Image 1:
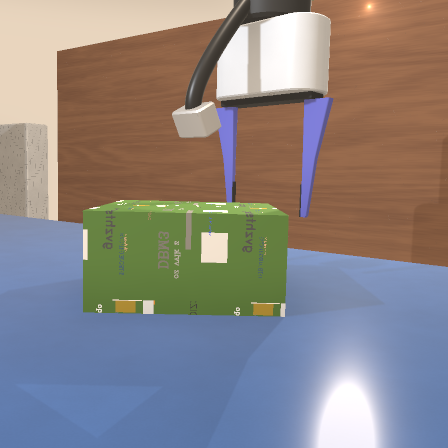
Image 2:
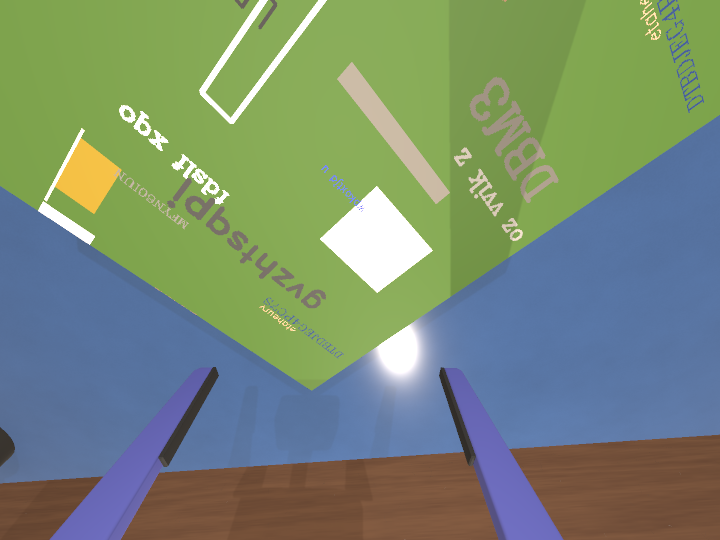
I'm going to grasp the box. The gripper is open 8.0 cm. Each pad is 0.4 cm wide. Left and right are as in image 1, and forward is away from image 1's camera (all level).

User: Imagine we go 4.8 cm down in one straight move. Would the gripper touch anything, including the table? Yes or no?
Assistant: No
